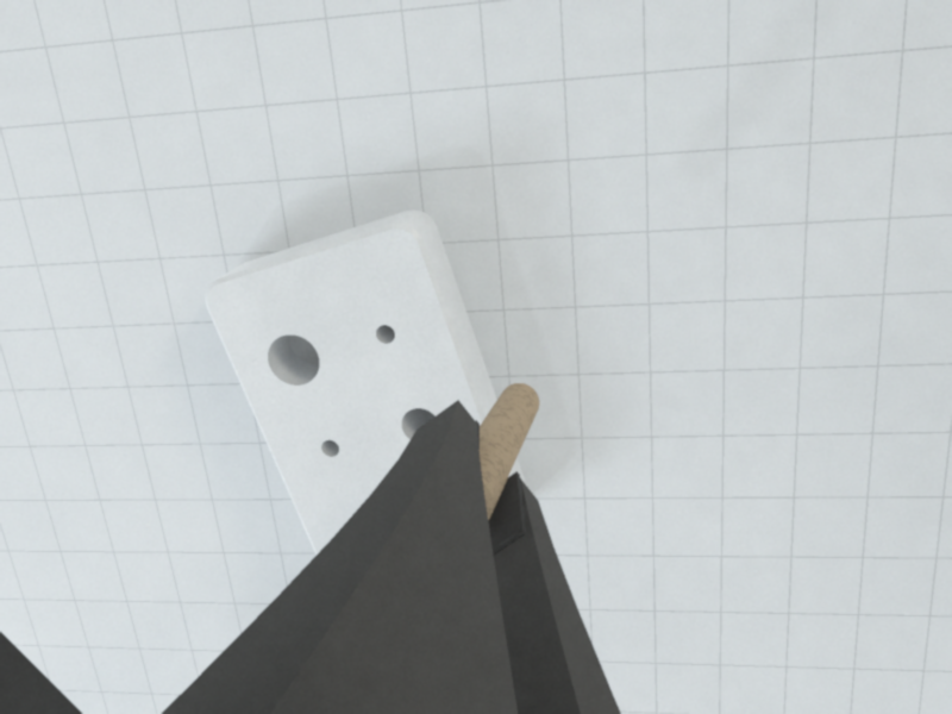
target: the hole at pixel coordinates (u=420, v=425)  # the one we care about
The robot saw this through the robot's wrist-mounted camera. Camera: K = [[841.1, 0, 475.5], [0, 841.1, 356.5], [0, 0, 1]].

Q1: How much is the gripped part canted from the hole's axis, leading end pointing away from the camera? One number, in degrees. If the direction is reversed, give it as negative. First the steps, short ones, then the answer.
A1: Leading end at [519, 402]
30 mm back along its center line: [495, 446]
If it were straight, that would be at [501, 474]
The difference has a component of 22.8 px nearer to the camera
At about 5.44 px/mm, that's 22.8 / 5.44 = 4.2 mm
Its back end leans asin(4.2 / 30) = 8° that way, so its leading end points further from the camera
So: 8

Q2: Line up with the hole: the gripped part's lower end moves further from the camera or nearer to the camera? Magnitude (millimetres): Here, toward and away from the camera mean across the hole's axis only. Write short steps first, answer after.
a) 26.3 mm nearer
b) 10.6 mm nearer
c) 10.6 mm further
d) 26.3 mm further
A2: Leading end at [519, 402], hole at [420, 425]
Gap along the axis ≈ 25.9 mm
Pushed straight in, it lands at [530, 357]
Its miss has a component of 103.8 px nearer to the camera
Scale that way ≈ 3.94 px/mm
Offset = 103.8 / 3.94 = 26.3 mm
So: d

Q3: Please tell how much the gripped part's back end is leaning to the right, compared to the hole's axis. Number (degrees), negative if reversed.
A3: -5
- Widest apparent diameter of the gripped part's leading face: 40 px
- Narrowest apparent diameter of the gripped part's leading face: 38 px
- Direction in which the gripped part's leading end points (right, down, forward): [0.18, -0.19, 0.97]
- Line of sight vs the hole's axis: 28°
